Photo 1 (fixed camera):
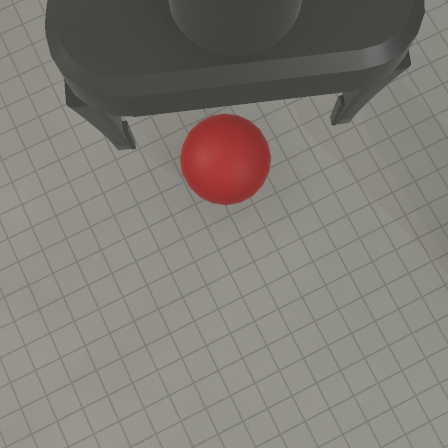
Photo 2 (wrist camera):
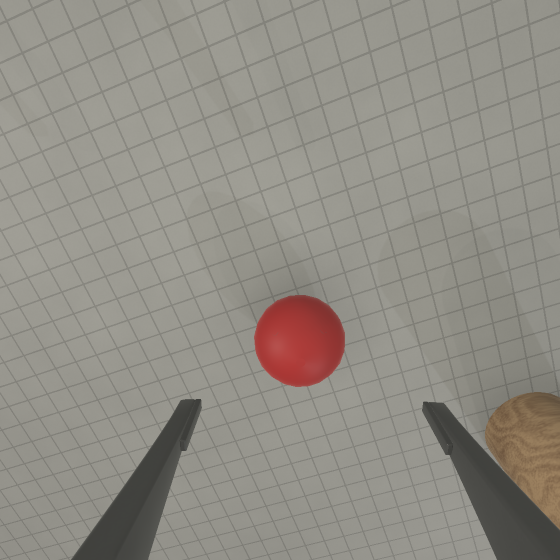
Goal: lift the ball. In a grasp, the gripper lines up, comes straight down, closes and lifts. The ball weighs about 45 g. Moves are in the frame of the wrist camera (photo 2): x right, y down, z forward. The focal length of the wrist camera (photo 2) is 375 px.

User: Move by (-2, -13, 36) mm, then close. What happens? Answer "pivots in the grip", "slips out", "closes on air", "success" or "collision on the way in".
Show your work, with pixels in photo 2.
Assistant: Open fingertips: (211, 357) and (392, 358)
Their height above the table: 43 mm
Way in: clear.
The fingers overlap it by 9 mm from their tips.
They meet a corner or a slope.
That's too steep for friction to hold.
Answer: slips out

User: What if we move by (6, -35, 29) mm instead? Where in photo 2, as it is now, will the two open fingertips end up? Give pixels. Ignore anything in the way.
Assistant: (225, 317) and (413, 318)

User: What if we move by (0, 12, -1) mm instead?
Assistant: (201, 430) and (423, 433)

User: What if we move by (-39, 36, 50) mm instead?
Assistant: (153, 436) and (321, 438)

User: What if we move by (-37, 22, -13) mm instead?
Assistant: (104, 468) and (342, 472)

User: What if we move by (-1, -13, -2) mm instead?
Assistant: (199, 375) and (422, 378)

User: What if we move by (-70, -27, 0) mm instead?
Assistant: (44, 341) and (262, 343)

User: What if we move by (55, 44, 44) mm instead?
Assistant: (315, 455) and (490, 458)

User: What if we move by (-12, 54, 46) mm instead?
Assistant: (197, 473) and (370, 476)
